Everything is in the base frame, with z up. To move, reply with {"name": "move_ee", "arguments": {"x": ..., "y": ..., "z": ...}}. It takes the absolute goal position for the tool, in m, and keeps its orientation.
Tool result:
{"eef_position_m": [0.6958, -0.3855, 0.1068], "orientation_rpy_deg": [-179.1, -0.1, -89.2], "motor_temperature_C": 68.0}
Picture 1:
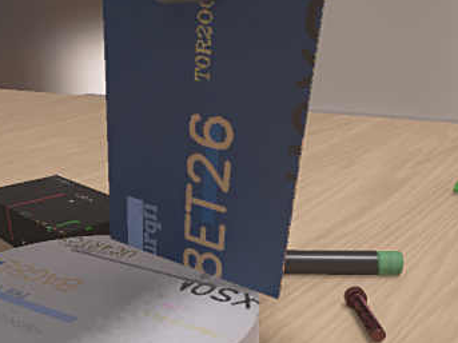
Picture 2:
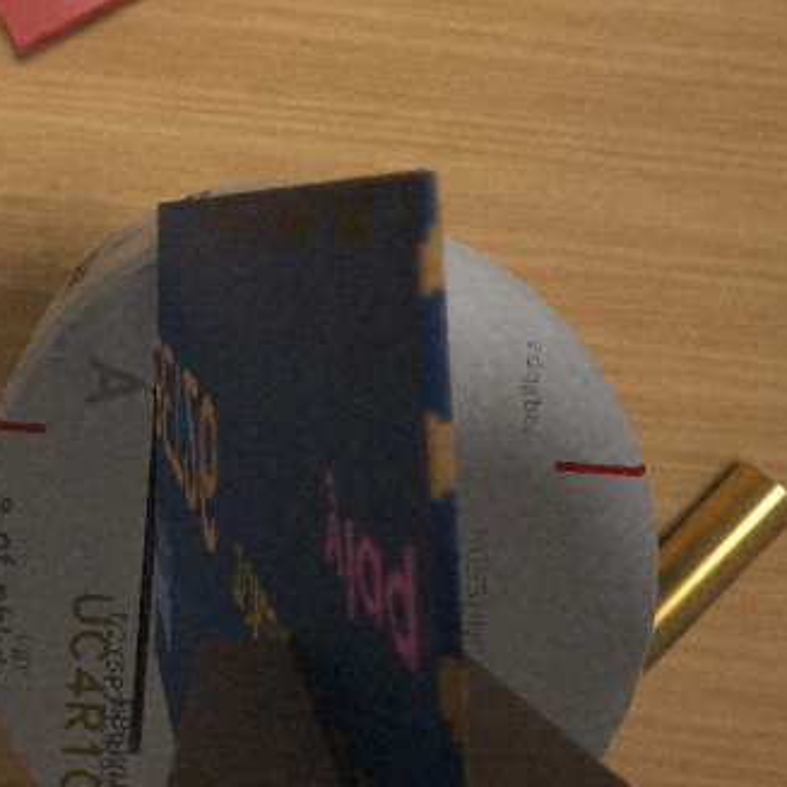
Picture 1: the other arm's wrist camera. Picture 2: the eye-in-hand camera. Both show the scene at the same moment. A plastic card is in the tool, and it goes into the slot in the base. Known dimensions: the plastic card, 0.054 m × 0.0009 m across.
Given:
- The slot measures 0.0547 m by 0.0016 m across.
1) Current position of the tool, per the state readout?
[0.6958, -0.3855, 0.1068]
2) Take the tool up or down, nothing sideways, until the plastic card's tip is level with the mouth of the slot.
{"name": "move_ee", "arguments": {"x": 0.6958, "y": -0.3855, "z": 0.1028}}
